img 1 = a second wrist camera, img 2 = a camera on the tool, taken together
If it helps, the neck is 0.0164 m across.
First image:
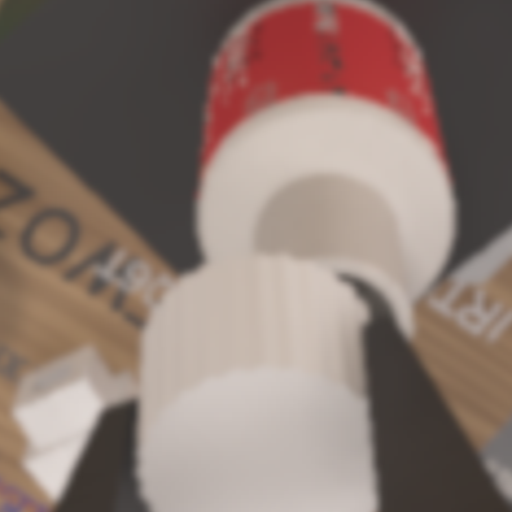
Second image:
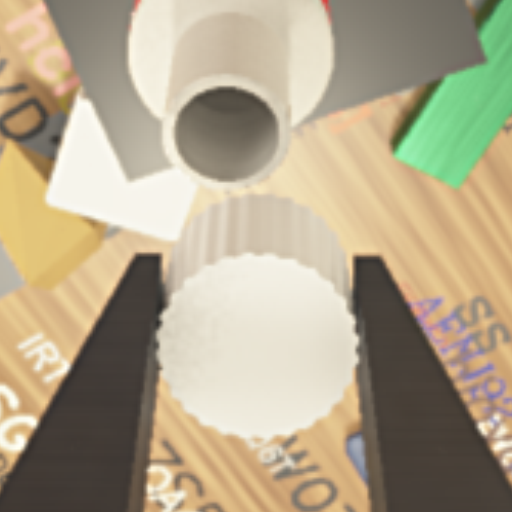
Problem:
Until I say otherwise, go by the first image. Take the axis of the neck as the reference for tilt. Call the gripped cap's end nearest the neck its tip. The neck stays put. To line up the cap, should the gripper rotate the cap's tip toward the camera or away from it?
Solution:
Rotate the tip 7.1° away from the camera.
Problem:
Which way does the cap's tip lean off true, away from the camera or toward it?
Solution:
Toward
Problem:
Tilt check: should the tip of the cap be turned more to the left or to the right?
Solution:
right
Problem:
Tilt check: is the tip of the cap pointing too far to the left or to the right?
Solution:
left
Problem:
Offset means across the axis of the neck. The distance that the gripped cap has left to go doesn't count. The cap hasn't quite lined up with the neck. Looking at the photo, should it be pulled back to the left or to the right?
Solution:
It should be pulled back to the right.
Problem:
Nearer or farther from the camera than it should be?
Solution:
nearer
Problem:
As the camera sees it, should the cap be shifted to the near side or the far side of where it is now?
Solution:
the far side
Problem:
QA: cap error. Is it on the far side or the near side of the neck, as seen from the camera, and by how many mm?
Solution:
Near side, 7.9 mm
